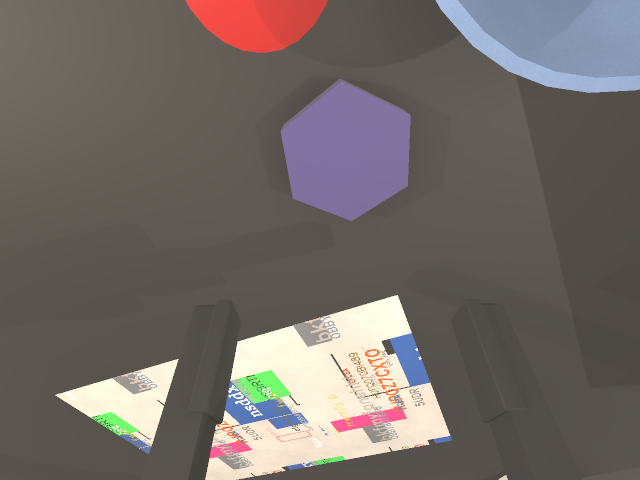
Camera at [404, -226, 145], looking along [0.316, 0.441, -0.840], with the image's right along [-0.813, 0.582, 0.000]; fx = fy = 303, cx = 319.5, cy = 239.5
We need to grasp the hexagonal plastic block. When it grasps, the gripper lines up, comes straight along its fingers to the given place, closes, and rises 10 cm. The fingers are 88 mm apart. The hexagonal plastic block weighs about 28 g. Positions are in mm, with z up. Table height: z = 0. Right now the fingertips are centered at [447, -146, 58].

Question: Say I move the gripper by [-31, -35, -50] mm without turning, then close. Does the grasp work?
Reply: Yes.

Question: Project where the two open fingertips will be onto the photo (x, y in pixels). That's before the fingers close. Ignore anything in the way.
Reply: [257, 158] and [450, 156]

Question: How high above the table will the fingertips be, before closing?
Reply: 8 mm

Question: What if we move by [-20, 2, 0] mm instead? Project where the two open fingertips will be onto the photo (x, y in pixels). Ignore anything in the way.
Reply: [279, 293] and [509, 291]
